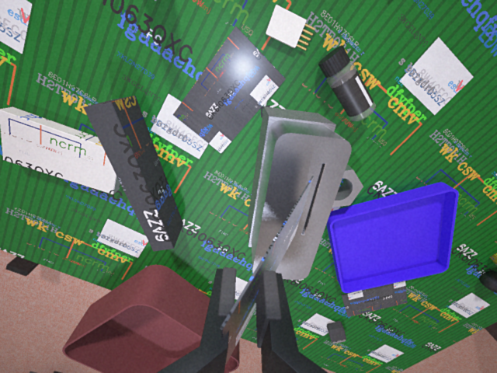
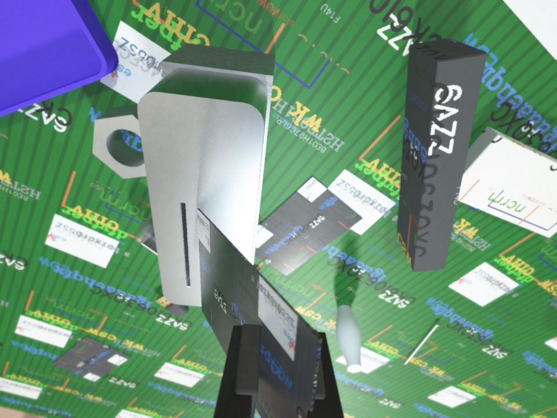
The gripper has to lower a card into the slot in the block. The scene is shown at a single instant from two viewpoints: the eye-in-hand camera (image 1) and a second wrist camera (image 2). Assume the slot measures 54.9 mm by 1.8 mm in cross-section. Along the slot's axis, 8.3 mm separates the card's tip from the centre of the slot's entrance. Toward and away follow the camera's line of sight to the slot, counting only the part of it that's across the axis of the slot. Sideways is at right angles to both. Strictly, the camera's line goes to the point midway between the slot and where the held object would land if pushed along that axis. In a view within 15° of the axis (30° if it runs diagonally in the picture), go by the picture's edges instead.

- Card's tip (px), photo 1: (302, 208)
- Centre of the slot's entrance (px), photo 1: (312, 202)
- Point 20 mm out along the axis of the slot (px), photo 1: (322, 220)
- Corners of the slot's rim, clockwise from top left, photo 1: (322, 164), (325, 164), (304, 234), (302, 233)
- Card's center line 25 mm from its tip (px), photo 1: (286, 236)
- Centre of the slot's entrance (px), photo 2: (185, 249)
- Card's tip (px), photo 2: (200, 262)
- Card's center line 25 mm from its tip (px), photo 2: (220, 291)
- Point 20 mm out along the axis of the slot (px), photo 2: (174, 281)
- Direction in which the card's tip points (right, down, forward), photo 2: [-0.51, -0.34, 0.79]
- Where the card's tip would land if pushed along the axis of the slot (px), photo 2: (204, 250)
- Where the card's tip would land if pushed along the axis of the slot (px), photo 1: (299, 201)
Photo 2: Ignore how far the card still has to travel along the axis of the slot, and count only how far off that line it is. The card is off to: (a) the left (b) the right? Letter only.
b
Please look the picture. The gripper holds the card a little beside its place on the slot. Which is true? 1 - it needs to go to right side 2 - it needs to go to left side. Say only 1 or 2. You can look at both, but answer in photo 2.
2
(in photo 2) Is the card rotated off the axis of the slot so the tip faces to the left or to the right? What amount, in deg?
Left, 25°
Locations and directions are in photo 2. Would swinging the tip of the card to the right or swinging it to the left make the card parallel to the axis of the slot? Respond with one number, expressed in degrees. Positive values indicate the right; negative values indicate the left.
25
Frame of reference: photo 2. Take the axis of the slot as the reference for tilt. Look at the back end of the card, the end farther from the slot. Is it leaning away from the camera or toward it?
Toward it
